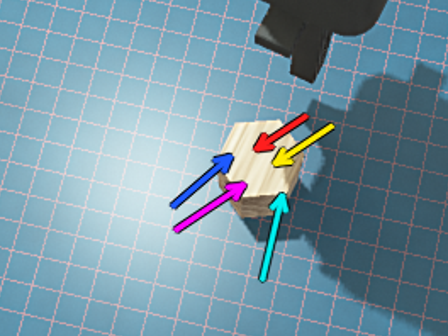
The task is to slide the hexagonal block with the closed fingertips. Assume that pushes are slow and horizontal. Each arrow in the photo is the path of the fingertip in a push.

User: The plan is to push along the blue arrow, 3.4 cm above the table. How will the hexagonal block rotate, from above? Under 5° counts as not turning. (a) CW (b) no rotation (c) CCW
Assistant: a
